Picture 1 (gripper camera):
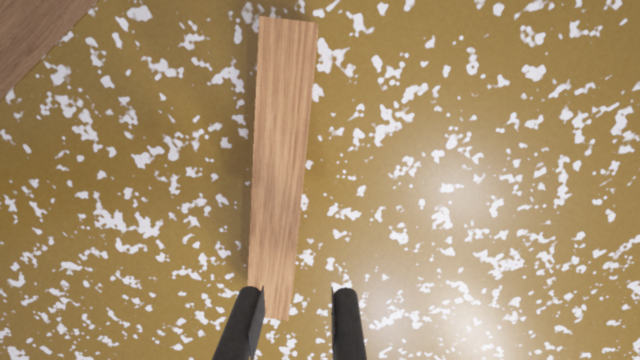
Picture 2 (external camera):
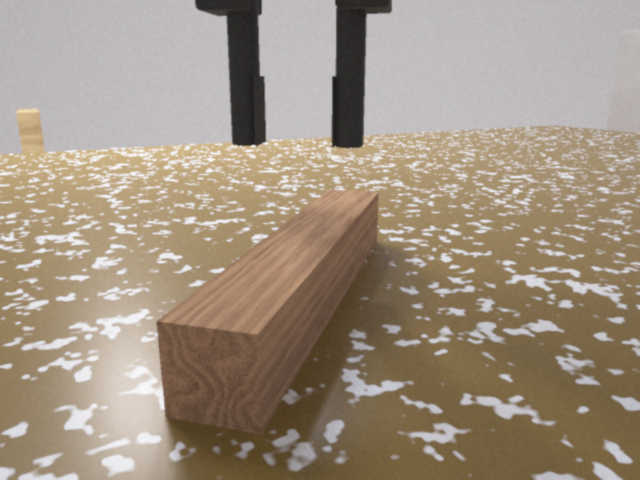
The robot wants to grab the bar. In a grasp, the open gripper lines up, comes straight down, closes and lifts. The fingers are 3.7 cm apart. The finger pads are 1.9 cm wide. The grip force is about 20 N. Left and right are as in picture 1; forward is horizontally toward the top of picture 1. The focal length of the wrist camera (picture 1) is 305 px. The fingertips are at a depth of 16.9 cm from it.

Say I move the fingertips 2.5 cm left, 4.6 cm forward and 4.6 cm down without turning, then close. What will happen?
A finger hits the bar on the way in.

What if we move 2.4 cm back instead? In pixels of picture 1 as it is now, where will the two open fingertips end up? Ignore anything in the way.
[267, 333] and [330, 334]

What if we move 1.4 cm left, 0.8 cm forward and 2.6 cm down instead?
[249, 260] and [307, 261]

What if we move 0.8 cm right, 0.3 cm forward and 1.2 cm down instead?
[282, 281] and [345, 281]
